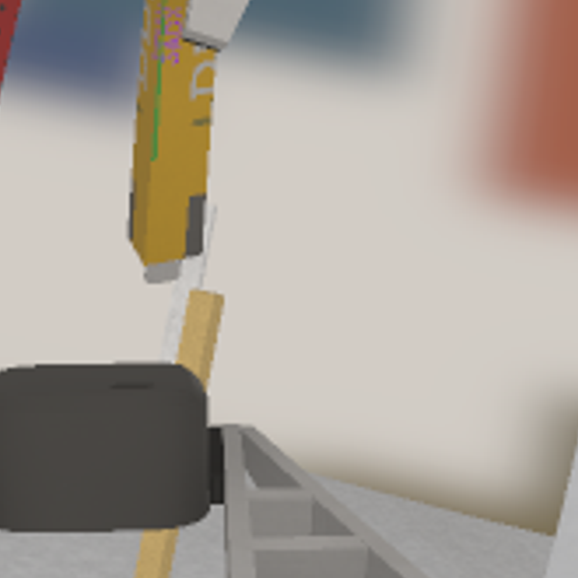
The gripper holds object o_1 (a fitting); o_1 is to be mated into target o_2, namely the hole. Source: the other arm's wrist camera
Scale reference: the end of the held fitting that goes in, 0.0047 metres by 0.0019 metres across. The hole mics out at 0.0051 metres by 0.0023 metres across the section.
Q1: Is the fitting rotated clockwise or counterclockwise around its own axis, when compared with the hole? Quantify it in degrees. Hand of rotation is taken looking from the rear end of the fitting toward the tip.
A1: Can't tell exactly from this view: somewhere between 12° counterclockwise and 56° counterclockwise. I'd look again from closer, or from another side.

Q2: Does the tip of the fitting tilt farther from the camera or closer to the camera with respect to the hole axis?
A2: farther

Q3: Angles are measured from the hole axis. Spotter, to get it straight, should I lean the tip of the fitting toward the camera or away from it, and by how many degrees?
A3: Toward the camera, 34°

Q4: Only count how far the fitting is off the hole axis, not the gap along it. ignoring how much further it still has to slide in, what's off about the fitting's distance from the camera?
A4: it's too far

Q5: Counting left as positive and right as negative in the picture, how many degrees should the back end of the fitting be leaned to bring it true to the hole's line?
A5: 3°

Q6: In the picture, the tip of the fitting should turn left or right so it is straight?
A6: right

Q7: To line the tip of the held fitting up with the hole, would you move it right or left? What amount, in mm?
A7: left, 4.0 mm

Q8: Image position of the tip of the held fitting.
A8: (162, 277)

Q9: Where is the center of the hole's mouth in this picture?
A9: (132, 386)

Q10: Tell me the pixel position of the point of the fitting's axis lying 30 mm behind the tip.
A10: (177, 59)

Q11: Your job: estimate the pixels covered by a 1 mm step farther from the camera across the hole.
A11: 1.7

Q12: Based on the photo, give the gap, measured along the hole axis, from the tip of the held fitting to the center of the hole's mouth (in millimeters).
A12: 12.1 mm

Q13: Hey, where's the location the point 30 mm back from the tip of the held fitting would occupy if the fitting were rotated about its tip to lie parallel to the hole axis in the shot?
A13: (158, 41)

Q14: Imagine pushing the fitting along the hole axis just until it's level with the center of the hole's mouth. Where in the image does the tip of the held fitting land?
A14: (164, 372)
